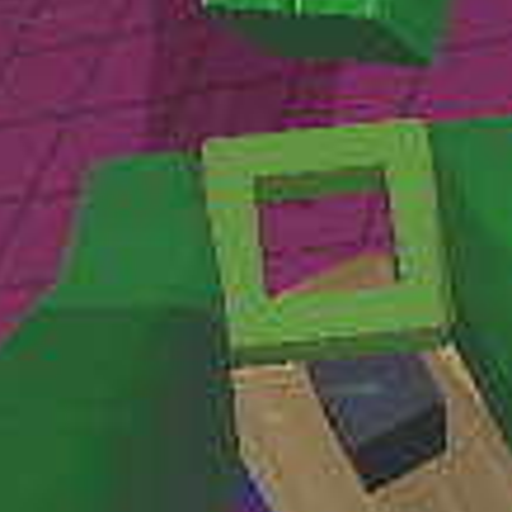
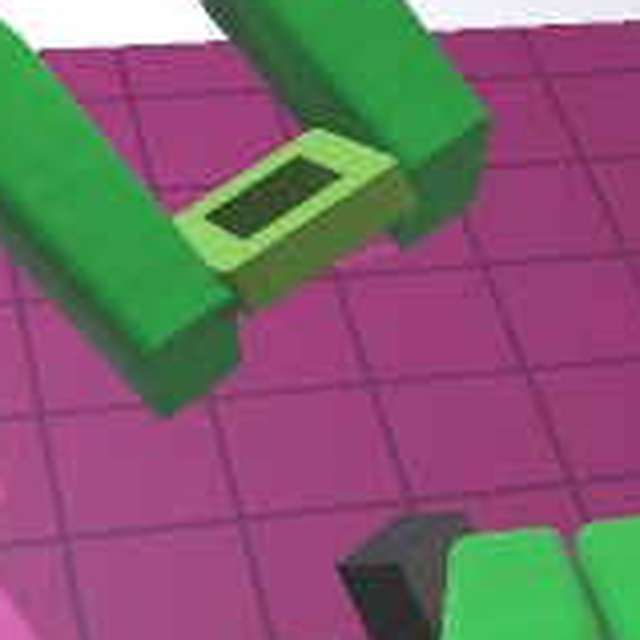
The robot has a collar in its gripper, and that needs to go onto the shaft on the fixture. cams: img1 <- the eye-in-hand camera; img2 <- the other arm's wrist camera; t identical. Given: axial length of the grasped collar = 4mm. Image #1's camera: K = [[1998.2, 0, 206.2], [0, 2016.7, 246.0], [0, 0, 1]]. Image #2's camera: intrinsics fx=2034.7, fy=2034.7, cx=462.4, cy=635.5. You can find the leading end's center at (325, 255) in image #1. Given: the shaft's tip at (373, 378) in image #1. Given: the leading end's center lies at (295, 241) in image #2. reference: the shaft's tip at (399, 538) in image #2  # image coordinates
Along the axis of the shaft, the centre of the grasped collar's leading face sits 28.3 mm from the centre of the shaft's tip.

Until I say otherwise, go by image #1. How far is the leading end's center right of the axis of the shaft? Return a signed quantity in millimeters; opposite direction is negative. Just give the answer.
-2.3
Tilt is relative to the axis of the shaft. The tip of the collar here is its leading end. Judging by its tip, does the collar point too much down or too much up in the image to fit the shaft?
down
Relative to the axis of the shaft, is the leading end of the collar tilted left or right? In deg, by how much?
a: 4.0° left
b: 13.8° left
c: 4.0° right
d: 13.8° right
a
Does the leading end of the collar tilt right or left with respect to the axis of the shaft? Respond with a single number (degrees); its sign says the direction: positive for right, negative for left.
-4.0
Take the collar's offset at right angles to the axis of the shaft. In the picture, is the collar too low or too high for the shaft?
It's too high in the picture.
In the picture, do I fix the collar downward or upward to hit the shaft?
Fix it downward in the picture.
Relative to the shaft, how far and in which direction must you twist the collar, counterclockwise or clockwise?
Twist it 22.2° counterclockwise.
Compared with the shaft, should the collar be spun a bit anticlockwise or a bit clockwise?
anticlockwise
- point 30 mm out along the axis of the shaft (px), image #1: (356, 301)
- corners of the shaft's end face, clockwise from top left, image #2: (333, 565), (399, 513), (466, 510), (399, 563)
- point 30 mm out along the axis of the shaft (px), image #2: (252, 231)
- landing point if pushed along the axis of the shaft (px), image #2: (434, 535)
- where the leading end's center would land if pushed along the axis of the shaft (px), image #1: (346, 335)
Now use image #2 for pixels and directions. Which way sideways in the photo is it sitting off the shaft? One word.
right
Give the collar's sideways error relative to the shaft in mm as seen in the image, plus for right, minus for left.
+2.9 mm
